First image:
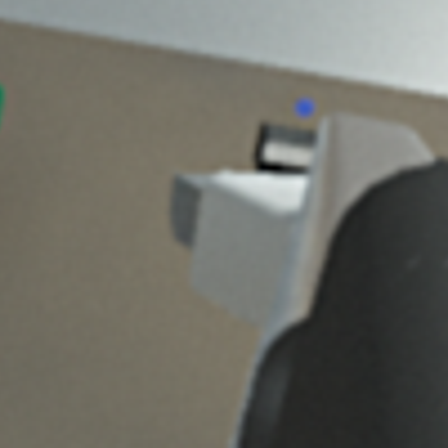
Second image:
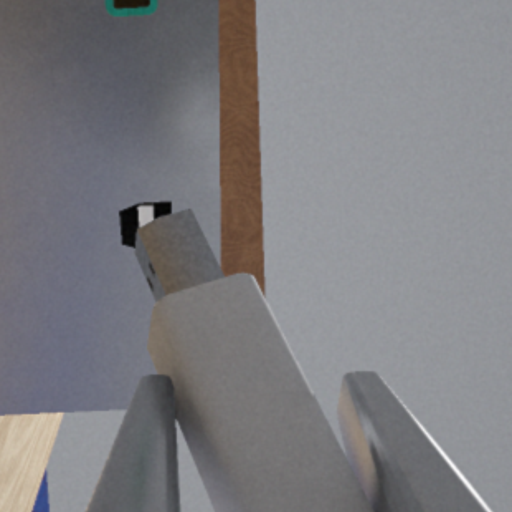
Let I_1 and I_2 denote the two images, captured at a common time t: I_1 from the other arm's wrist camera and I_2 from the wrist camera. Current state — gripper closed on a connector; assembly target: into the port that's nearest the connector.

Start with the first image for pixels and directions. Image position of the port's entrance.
(292, 159)
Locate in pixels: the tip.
(201, 207)
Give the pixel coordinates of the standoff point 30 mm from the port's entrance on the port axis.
(292, 305)
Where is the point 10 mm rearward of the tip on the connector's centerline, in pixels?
(243, 230)
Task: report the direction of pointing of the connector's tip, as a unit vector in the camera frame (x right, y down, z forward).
[-0.43, -0.29, 0.86]
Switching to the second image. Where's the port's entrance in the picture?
(146, 226)
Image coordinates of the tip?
(161, 232)
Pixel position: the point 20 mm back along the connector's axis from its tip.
(223, 366)
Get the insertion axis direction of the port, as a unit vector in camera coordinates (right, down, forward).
[-0.01, -0.56, 0.83]
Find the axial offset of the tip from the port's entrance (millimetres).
18
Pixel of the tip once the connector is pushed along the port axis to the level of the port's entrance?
(158, 166)
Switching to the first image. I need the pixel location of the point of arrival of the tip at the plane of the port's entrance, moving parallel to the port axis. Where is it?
(205, 125)
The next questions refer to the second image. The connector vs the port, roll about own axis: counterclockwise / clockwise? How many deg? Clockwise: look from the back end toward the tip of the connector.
2° clockwise
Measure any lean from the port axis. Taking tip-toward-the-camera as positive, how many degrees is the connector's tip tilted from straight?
25 degrees
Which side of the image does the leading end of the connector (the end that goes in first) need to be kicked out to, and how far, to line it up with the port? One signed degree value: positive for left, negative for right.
-20°
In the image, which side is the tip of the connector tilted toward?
Left
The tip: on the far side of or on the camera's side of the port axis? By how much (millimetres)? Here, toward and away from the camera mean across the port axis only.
10 mm to the camera's side
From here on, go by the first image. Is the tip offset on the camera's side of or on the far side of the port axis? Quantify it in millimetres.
4 mm to the camera's side
